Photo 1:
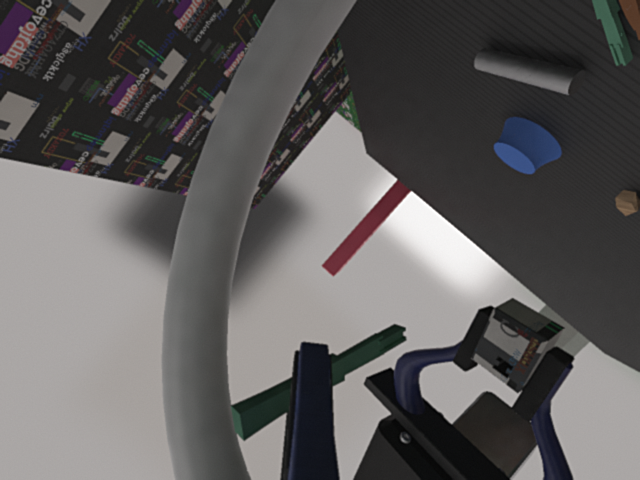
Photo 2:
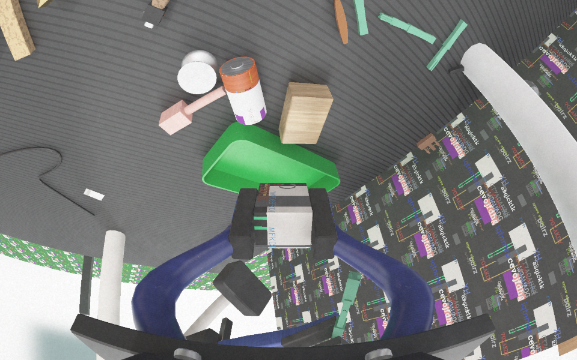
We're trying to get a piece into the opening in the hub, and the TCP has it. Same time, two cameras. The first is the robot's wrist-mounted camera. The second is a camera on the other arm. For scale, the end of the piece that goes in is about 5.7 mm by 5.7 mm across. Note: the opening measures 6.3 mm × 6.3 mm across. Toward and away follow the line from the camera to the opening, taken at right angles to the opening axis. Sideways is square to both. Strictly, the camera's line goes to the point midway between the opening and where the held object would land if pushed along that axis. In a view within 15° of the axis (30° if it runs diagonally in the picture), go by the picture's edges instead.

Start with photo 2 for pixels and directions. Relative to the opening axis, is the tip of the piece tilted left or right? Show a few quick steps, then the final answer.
Tip at x=354, y=275
30 mm back along its center line: x=342, y=317
If it were straight, that would be at x=344, y=316
The difference has a component of 2.2 px left
At about 1.91 px/mm, that's 2.2 / 1.91 = 1.2 mm
Its tail end leans asin(1.2 / 30) = 2° that way, so its tip points right
Answer: Right

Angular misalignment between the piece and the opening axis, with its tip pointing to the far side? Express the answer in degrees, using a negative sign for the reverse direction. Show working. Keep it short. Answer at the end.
Tip at x=354, y=275
30 mm back along its center line: x=342, y=317
If it were straight, that would be at x=344, y=316
The difference has a component of 0.8 px to the near side
At about 1.46 px/mm, that's 0.8 / 1.46 = 0.5 mm
Its tail end leans asin(0.5 / 30) = 1° that way, so its tip points to the far side
Answer: 1

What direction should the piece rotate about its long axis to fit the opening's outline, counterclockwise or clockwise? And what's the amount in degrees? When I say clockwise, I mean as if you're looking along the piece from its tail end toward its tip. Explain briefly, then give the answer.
Across its tip, its midline runs from x=348, y=274 to x=361, y=277
Matched to the opening, that would run from x=348, y=276 to x=360, y=275
So it's rolled about 22° counterclockwise
Answer: Clockwise, 22 degrees

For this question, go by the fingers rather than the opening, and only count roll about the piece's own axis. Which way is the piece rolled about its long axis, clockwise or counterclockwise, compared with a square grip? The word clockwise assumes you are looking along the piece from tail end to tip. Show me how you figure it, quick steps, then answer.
Across its tip, its midline runs from x=348, y=274 to x=361, y=277
Square in the fingers, that would run from x=348, y=276 to x=360, y=275
So it's rolled about 22° counterclockwise
Answer: Counterclockwise
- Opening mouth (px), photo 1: x=502, y=367
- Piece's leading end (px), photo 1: x=400, y=331
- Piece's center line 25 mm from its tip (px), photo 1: x=358, y=355
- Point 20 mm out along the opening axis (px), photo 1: x=474, y=388
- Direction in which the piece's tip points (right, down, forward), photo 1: [0.77, -0.19, 0.61]
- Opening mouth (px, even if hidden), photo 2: x=278, y=239
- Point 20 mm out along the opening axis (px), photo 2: x=278, y=276
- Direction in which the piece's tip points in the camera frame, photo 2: [0.04, -0.93, -0.37]
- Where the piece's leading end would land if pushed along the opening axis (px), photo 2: x=362, y=239
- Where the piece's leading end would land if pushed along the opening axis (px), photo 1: x=430, y=317

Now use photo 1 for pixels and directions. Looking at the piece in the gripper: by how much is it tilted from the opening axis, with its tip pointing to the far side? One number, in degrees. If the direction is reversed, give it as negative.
0

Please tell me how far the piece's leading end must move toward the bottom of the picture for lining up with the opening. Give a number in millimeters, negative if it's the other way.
29.8

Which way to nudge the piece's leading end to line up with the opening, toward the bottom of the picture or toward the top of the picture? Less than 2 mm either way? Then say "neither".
Down
